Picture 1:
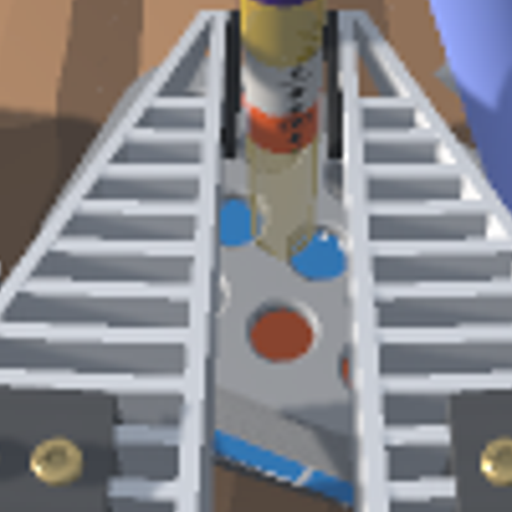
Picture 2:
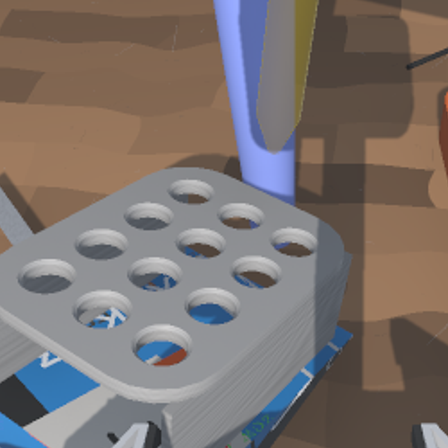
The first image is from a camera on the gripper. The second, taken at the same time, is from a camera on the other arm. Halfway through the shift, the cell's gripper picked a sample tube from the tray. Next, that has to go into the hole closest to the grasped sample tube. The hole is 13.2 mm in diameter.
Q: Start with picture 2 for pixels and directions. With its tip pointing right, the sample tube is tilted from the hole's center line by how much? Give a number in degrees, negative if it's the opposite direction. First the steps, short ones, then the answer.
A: Tip at (273, 151)
30 mm back along its center line: (288, 35)
If it were straight, that would be at (288, 35)
The difference has a component of 0.0 px right
At about 4.33 px/mm, that's 0.0 / 4.33 = 0.0 mm
Its back end leans asin(0.0 / 30) = 0° that way
Answer: 0
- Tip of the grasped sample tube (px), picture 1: (282, 252)
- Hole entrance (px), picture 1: (282, 330)
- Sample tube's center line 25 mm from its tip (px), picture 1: (282, 186)
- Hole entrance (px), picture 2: (256, 271)
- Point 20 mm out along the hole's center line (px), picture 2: (263, 213)
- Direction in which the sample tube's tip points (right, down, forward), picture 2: [-0.13, 0.77, 0.63]
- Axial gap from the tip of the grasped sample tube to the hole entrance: 38.9 mm
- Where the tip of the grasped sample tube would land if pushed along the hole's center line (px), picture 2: (257, 272)
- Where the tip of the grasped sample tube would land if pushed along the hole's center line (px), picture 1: (282, 332)
